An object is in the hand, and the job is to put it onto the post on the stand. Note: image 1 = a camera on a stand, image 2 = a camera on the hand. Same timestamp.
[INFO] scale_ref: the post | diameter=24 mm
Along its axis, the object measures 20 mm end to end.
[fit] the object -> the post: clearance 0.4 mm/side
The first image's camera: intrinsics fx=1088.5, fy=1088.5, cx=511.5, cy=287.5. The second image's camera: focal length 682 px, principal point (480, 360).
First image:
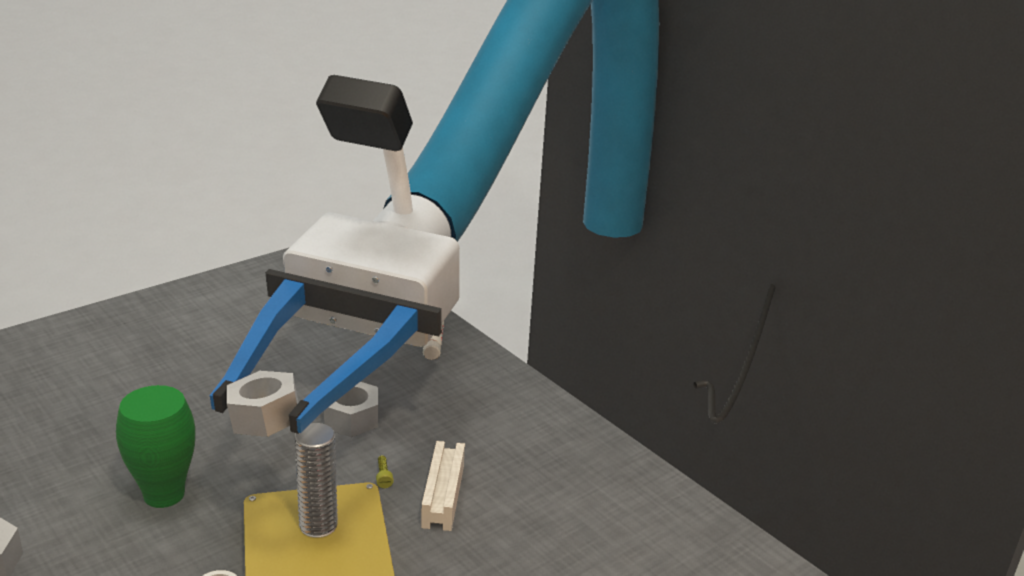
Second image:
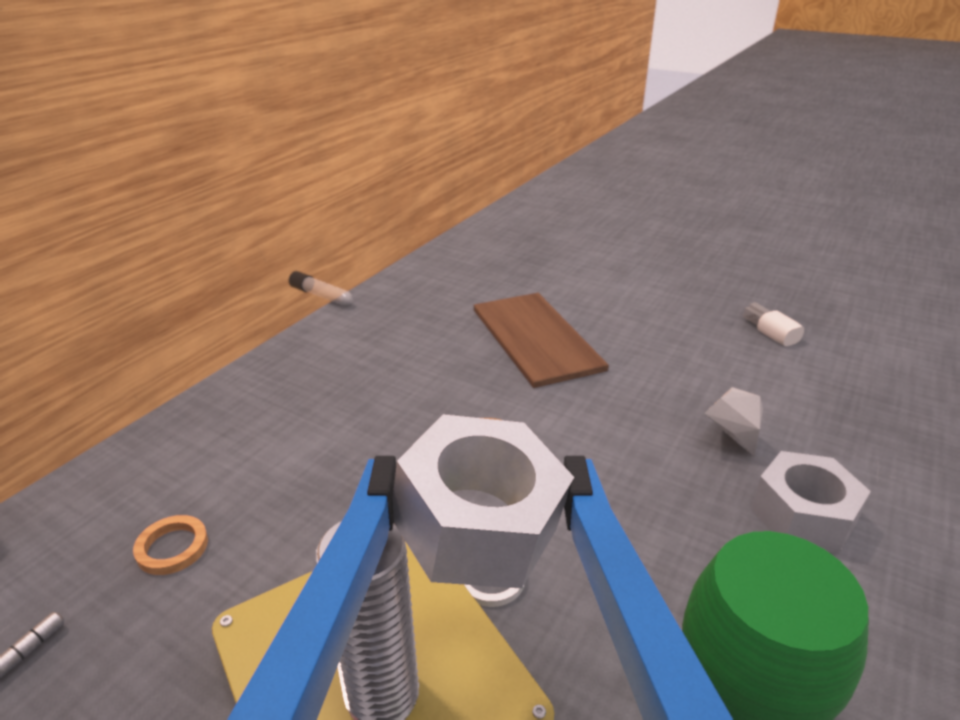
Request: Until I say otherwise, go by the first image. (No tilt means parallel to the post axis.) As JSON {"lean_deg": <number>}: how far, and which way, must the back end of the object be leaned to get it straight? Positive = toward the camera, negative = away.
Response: {"lean_deg": 6}
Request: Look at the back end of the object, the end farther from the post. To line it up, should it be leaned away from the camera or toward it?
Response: Toward it
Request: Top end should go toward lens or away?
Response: toward
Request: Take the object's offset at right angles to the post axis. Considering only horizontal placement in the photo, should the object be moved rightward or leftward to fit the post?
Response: It should be moved rightward.
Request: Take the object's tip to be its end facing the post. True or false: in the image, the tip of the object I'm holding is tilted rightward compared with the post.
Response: True
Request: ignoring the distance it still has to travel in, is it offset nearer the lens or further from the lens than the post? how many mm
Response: further from the lens, 13 mm
